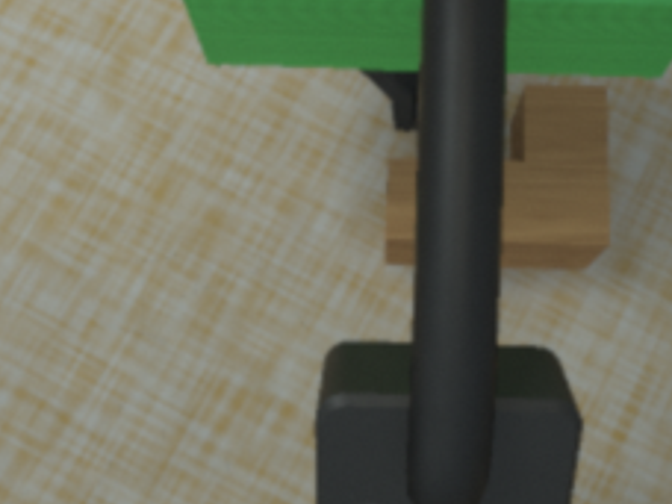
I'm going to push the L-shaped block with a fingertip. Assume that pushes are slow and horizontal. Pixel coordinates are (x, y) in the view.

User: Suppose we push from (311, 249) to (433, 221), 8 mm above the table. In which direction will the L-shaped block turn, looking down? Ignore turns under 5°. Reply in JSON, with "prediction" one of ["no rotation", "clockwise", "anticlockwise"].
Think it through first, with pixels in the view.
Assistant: In the view, it goes mostly right.
The center of mass is at (509, 196). Projected to the push's height, it's at (505, 203).
The push's line passes through the center of mass.
Pushing right, through the center of mass, slides it with almost no turn.
Answer: {"prediction": "no rotation"}
